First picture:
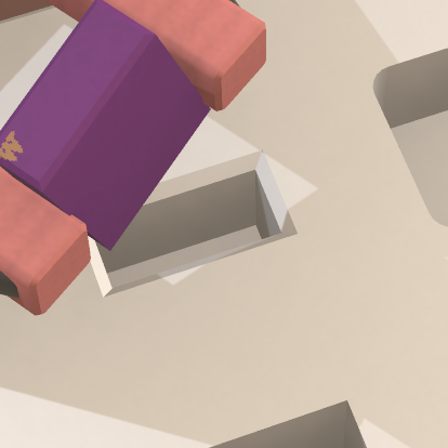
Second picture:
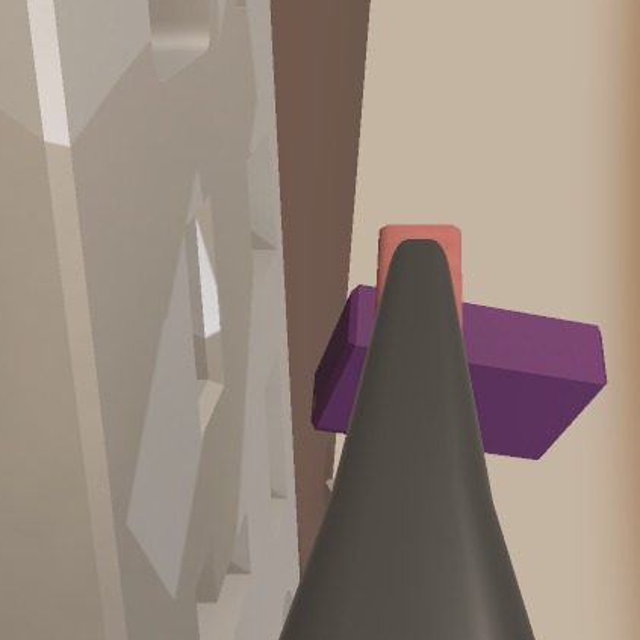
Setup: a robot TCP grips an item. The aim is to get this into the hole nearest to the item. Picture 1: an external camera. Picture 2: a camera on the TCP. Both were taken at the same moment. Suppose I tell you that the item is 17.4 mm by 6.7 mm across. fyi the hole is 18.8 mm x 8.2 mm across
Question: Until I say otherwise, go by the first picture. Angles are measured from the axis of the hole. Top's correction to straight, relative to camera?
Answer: 14° away from the camera.
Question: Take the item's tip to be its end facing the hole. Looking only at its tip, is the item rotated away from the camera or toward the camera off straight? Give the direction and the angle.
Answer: Away from the camera, 14°
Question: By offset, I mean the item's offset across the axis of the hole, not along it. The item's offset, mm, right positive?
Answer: -4.4 mm
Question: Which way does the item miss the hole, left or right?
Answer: left
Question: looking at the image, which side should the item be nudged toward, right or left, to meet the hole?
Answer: right
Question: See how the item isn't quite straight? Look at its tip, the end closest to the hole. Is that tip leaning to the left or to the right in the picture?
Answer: Right
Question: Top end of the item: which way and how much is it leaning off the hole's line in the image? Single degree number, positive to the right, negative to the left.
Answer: -12°
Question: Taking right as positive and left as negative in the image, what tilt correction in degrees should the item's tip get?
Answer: -12°
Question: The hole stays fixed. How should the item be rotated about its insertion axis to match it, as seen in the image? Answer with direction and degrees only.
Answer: clockwise 33 degrees
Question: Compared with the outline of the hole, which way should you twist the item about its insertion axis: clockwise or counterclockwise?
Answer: Twist it clockwise.
